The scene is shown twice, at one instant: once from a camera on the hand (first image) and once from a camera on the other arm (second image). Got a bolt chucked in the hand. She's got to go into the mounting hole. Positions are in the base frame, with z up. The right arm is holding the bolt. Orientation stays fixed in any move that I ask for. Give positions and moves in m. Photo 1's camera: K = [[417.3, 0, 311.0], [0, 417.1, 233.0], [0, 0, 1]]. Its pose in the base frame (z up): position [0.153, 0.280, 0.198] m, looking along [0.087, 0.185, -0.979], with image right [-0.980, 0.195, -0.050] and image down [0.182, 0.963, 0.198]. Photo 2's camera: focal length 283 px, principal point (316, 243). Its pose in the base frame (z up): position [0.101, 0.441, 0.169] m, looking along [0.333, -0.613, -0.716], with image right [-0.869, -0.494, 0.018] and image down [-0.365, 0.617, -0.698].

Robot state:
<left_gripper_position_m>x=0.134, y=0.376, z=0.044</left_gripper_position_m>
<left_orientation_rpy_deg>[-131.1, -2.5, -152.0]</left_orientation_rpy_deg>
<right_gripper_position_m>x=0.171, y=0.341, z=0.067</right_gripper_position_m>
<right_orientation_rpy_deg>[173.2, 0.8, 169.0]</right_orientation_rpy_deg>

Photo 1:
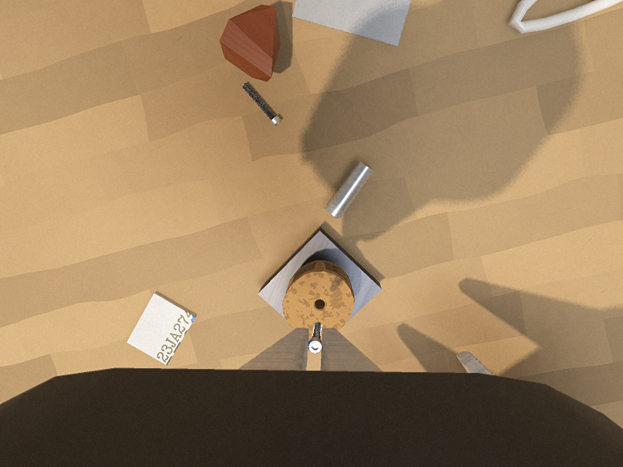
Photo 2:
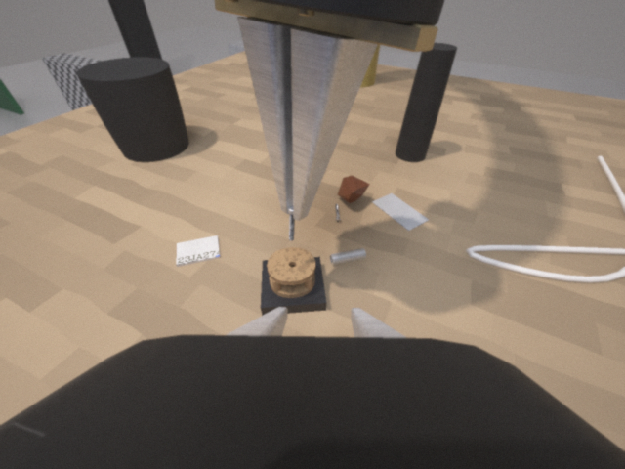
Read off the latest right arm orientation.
[173.2, 0.8, 169.0]
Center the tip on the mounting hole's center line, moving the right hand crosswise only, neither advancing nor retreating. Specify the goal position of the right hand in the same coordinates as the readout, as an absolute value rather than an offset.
x=0.171, y=0.341, z=0.067
